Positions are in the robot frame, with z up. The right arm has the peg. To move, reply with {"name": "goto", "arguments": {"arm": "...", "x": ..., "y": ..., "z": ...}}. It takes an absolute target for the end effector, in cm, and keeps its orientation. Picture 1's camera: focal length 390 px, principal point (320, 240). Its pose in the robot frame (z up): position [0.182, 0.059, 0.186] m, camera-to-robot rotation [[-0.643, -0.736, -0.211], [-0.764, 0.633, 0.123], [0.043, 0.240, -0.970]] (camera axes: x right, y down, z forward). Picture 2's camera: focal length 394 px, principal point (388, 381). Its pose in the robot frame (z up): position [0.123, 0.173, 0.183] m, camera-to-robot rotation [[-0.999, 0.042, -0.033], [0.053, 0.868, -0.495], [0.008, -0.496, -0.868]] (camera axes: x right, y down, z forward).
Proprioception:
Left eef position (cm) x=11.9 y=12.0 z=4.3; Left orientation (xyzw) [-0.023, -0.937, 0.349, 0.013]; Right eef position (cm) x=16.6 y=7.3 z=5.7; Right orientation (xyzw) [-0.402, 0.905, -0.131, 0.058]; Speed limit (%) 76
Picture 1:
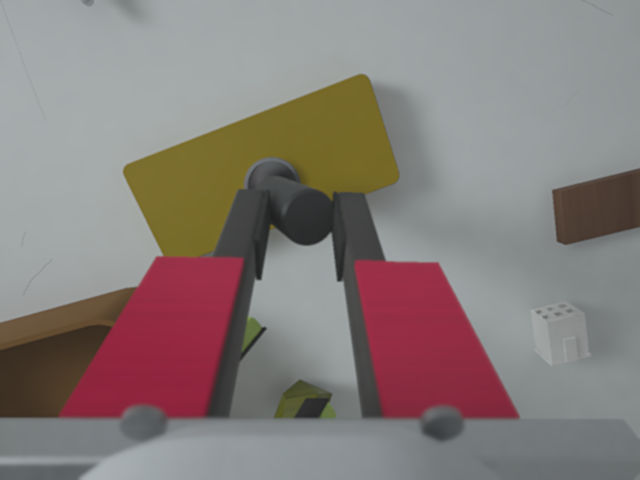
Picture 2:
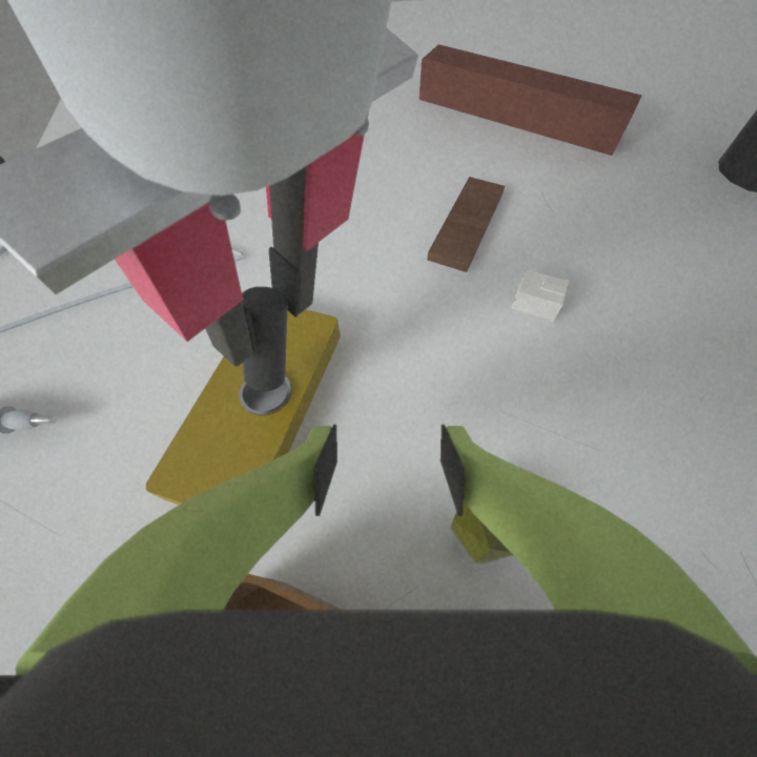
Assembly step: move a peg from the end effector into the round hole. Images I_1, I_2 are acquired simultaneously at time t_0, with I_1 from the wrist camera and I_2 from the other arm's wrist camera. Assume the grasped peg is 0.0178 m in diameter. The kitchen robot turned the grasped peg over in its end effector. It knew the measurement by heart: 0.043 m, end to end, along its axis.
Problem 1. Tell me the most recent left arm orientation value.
[-0.023, -0.937, 0.349, 0.013]
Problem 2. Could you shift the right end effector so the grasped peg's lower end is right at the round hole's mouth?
{"name": "goto", "arguments": {"arm": "right", "x": 17.0, "y": 7.2, "z": 4.3}}
